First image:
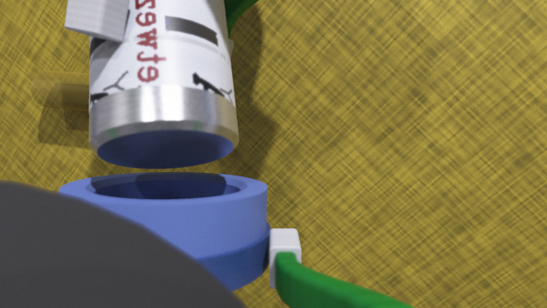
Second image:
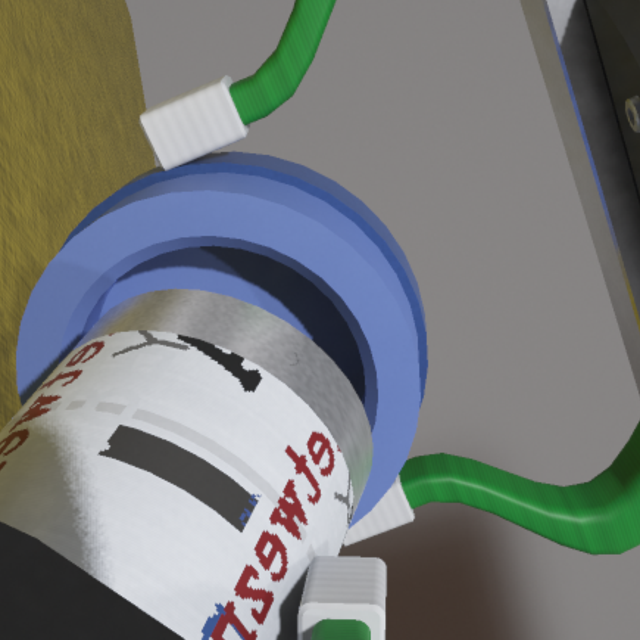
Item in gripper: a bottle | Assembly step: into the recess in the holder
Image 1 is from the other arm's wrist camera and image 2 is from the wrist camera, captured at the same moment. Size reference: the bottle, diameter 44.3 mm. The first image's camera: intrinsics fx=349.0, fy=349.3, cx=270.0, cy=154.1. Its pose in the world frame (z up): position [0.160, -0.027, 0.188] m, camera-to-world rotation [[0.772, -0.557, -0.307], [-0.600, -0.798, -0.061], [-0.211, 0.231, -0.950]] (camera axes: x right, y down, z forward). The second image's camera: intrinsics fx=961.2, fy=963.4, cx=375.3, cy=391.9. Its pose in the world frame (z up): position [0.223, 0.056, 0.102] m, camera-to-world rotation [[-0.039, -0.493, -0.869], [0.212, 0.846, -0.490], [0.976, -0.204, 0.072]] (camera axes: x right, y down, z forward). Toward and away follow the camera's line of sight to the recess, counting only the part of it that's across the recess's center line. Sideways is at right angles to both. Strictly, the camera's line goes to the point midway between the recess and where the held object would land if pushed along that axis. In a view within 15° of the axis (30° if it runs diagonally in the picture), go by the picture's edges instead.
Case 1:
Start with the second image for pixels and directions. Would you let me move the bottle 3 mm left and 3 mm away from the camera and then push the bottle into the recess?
No. Swing the bottle's tail end 7.0 degrees right and 20.4 degrees towards the camera, pivoting on its leading end. Then make that move, and guide it straight in.

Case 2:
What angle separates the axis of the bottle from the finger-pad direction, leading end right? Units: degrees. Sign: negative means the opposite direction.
14.2
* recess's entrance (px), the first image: (171, 184)
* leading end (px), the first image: (168, 152)
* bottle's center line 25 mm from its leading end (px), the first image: (165, 80)
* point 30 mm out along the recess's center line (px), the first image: (172, 90)
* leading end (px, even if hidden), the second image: (228, 412)
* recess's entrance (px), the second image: (218, 393)
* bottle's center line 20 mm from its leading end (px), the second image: (168, 511)
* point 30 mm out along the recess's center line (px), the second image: (177, 488)
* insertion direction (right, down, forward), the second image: [0.02, -0.40, 0.92]
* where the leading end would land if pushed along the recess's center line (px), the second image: (240, 384)
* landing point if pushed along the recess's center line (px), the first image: (168, 186)
